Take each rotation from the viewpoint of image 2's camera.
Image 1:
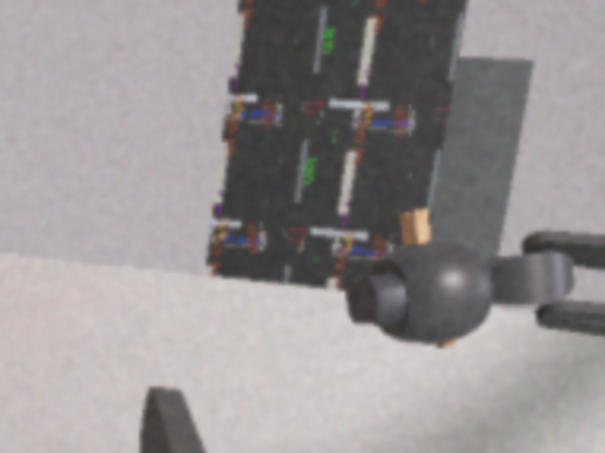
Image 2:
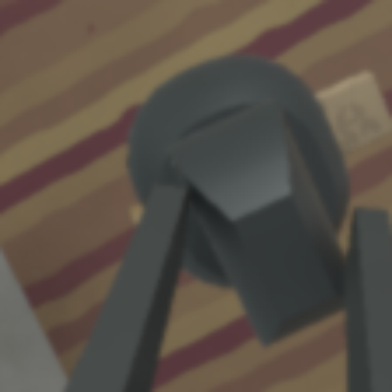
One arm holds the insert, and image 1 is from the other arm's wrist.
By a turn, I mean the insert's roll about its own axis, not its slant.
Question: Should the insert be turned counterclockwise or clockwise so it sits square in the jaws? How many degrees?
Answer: clockwise, 29.9 degrees

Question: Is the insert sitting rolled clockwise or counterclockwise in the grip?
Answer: counterclockwise
